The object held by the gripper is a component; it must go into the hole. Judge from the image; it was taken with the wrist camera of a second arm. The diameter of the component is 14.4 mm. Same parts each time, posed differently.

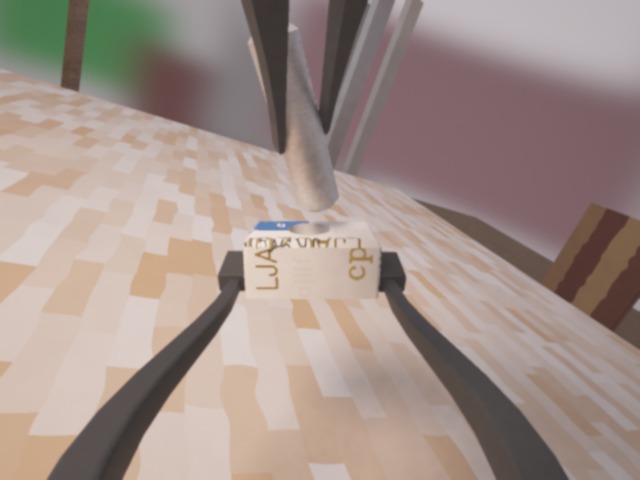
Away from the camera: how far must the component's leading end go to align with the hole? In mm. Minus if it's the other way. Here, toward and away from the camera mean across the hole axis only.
-3

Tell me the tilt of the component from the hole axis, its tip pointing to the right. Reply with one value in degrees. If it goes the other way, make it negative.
+15
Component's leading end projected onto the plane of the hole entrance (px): (320, 227)
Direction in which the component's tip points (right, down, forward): [0.24, 0.81, 0.53]

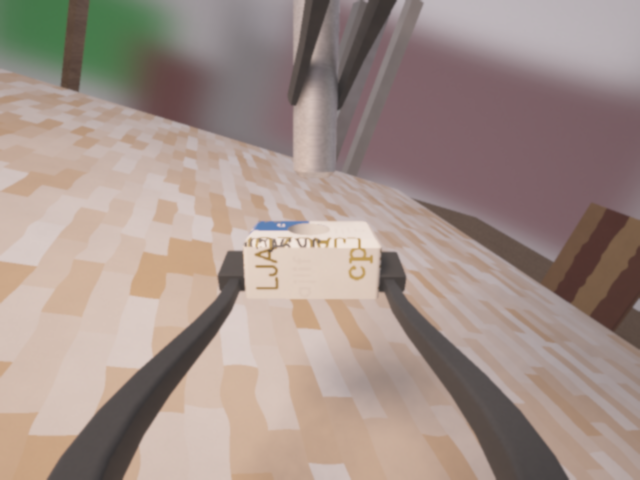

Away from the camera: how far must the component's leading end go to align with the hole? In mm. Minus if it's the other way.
-3

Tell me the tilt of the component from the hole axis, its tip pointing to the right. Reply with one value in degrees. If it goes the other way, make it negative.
0
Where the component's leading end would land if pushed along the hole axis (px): (314, 227)
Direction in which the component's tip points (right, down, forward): [-0.02, 0.97, 0.25]
